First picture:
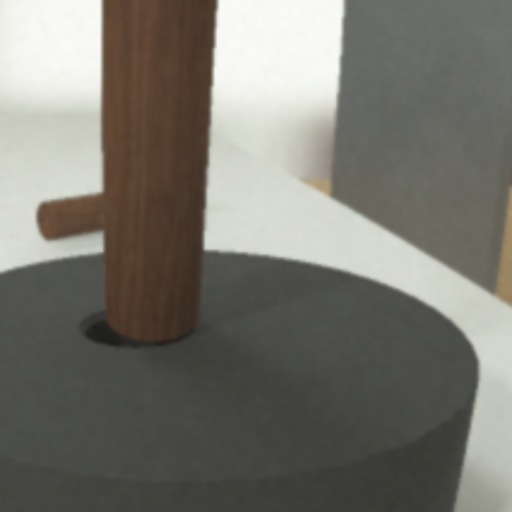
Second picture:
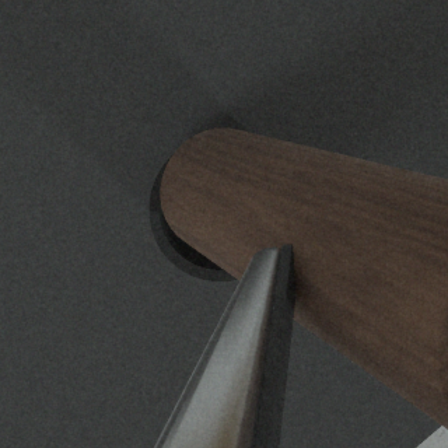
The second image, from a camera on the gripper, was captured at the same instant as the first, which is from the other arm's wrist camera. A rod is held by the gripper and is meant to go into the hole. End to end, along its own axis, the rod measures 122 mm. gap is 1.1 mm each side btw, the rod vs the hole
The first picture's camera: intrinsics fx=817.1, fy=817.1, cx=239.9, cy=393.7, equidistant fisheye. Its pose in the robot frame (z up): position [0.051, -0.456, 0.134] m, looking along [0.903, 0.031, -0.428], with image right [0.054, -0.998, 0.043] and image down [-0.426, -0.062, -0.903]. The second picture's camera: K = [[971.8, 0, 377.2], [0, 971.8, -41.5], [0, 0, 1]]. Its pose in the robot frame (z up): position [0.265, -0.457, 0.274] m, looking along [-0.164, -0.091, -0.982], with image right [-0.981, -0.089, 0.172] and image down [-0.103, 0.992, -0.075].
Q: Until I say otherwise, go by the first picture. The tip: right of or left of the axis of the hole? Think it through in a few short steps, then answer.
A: Tip at (152, 312), hole at (136, 325)
Gap along the axis ≈ 3.5 mm
Pushed straight in, it lands at (152, 324)
Its miss has a component of 16.2 px right
Scale that way ≈ 3.64 px/mm
Offset = 16.2 / 3.64 = 4.5 mm
=> right

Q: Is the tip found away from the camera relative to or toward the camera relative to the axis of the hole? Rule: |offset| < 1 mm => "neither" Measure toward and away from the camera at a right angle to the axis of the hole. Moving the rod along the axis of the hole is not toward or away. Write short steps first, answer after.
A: Tip at (152, 312), hole at (136, 325)
Gap along the axis ≈ 3.5 mm
Pushed straight in, it lands at (152, 324)
Its miss has a component of 0.8 px away from the camera
Scale that way ≈ 1.29 px/mm
Offset = 0.8 / 1.29 = 0.6 mm
=> neither

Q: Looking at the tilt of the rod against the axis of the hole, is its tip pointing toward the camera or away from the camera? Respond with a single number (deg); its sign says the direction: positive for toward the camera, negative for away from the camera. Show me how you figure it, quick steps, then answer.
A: If it were straight, the rod would be seen about 70° from end-on
It's seen about 55° from end-on
Its tail end leans 70 - 55 = 15° toward the camera, so its tip points away from the camera
=> -15
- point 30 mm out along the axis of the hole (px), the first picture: (136, 218)
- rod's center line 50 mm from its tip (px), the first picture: (155, 142)
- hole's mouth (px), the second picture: (224, 206)
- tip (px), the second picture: (220, 188)
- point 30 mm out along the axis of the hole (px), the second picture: (227, 234)
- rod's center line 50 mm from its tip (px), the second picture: (301, 225)
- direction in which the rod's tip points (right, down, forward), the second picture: [-0.42, 0.09, 0.90]
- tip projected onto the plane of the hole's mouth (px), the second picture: (220, 186)

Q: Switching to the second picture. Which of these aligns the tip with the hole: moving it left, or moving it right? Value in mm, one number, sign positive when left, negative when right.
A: -0.9

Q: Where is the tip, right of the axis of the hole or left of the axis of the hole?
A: left
